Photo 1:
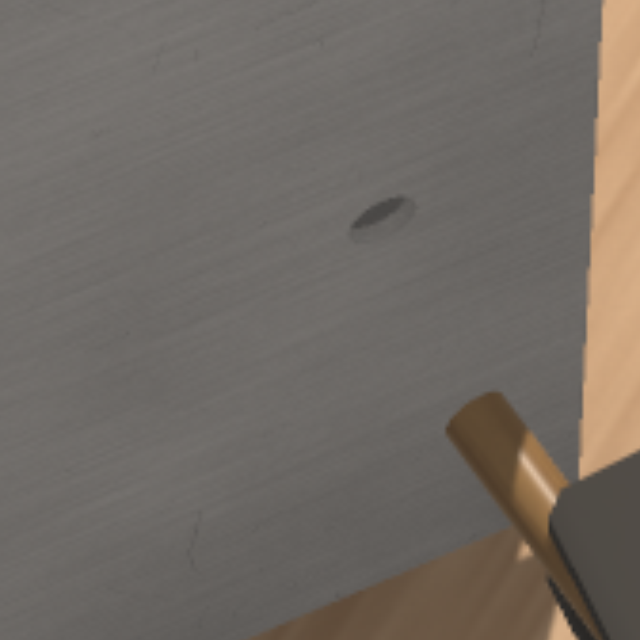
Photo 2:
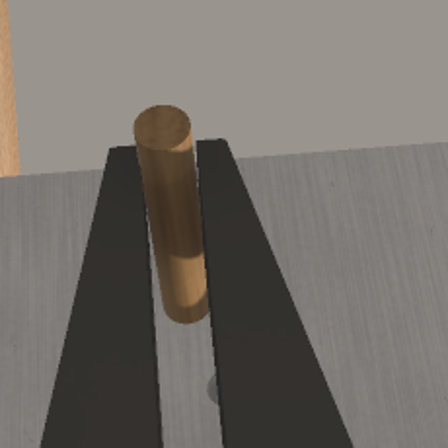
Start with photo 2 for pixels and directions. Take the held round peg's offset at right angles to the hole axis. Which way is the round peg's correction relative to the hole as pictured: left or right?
Right
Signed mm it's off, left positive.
4.4 mm
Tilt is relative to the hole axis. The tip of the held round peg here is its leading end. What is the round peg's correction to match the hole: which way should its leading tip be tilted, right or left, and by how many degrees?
Left, 2 degrees
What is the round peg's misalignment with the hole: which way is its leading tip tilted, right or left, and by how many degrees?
Right, 2 degrees
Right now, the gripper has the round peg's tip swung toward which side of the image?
Right
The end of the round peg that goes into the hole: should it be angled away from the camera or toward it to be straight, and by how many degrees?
Toward the camera, 8°
